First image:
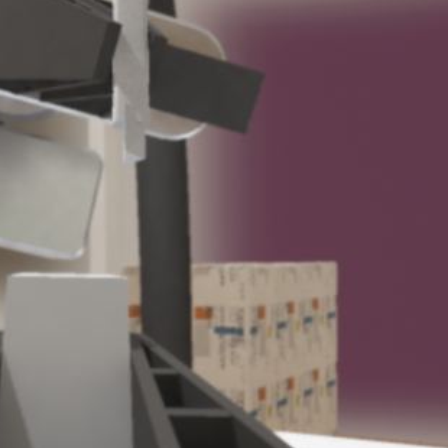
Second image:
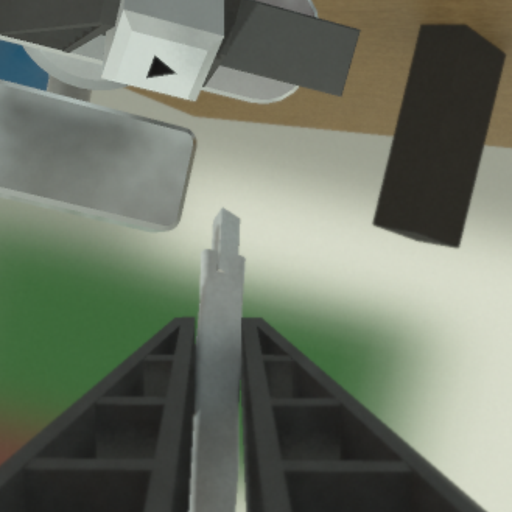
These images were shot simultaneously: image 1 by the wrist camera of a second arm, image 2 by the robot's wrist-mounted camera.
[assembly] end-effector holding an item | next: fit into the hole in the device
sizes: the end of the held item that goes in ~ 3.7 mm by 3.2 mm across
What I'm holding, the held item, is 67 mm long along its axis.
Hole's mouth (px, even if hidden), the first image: (66,293)
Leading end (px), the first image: (131,158)
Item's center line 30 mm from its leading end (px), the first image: (130,13)
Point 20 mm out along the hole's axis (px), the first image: (69,183)
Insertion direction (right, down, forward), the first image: [-0.02, 0.80, -0.60]
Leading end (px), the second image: (225,214)
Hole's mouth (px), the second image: (159,69)
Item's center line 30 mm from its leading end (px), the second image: (215,431)
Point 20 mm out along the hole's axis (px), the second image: (153,168)
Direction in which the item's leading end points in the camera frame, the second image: [0.05, -0.87, 0.48]
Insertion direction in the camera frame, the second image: [0.02, -0.80, 0.60]
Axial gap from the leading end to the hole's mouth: 27.9 mm
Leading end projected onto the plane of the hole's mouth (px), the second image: (225,71)
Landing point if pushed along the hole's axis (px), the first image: (136,307)
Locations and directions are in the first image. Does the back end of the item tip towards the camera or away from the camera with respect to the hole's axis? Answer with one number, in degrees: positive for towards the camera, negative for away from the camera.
8
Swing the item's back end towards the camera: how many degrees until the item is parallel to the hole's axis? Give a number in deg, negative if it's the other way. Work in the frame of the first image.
-8
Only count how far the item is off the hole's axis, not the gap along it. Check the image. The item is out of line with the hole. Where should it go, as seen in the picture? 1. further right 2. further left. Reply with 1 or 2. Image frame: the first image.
2
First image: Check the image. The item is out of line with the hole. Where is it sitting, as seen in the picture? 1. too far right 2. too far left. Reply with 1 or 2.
1
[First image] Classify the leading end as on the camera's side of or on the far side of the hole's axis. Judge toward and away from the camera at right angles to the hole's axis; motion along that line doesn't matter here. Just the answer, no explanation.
Far side
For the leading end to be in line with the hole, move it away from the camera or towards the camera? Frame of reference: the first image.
Towards
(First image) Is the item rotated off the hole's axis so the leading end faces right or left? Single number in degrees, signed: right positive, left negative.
-1
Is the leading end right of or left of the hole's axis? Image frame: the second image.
Right
